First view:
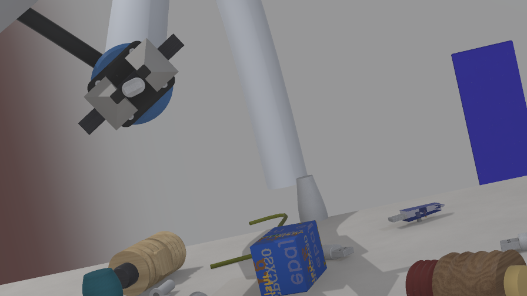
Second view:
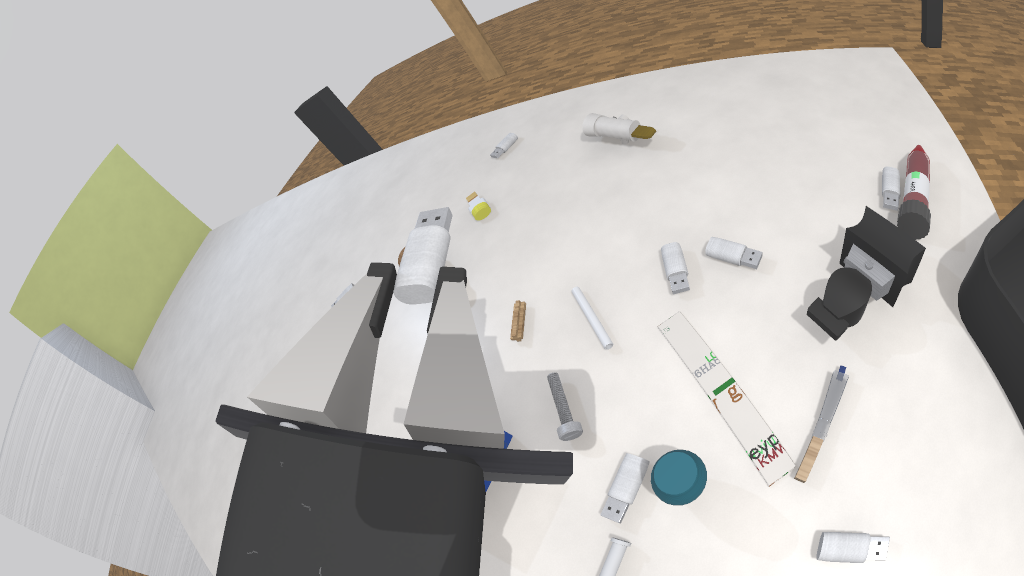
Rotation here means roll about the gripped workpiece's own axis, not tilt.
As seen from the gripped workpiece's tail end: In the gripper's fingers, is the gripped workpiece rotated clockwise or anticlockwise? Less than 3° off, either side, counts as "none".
anticlockwise
